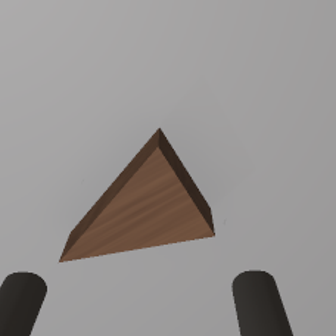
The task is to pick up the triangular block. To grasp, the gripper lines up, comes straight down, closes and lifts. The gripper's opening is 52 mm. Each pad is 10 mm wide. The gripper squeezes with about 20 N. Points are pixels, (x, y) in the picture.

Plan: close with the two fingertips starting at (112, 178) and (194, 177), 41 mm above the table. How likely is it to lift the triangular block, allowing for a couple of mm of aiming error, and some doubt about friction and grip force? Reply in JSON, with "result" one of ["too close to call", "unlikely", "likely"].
{"result": "unlikely"}
